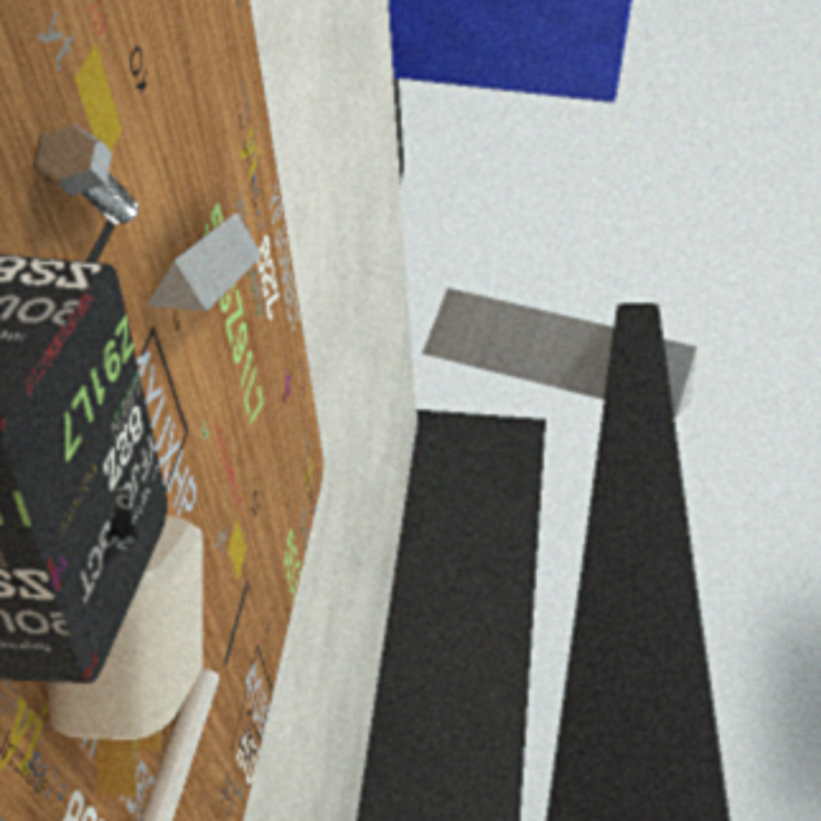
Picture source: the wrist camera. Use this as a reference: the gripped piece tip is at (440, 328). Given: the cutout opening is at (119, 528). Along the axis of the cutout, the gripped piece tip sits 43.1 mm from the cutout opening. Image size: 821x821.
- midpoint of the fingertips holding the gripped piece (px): (637, 347)
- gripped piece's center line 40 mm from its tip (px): (671, 385)
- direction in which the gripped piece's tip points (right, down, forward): [-0.95, -0.23, 0.21]
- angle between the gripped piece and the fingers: 72.3°
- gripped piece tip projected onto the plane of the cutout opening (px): (169, 305)

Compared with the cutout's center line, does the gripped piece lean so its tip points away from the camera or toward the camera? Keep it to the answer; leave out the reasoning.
away

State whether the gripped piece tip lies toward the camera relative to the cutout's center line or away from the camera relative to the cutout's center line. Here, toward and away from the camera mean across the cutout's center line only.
away

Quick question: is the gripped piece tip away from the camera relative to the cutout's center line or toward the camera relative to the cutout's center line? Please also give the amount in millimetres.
away, 9.1 mm

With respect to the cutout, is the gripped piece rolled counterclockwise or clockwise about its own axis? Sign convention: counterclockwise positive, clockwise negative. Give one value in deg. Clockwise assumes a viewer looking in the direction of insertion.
2.5

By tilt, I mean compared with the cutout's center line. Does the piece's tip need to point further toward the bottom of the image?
Yes

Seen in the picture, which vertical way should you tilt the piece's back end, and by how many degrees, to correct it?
Up, 10.3°
